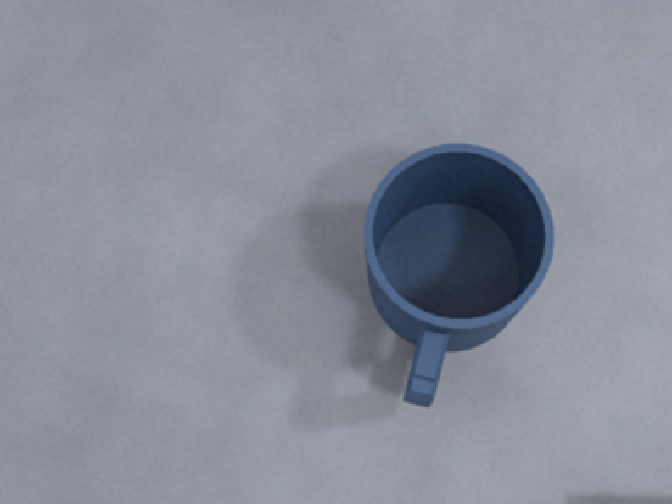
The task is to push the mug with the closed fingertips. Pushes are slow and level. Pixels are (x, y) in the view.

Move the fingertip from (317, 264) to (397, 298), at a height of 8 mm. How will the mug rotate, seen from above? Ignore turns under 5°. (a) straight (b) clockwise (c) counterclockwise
c

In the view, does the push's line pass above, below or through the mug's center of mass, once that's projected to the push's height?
Below it

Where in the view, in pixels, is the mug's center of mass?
(448, 271)

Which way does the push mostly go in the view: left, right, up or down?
right
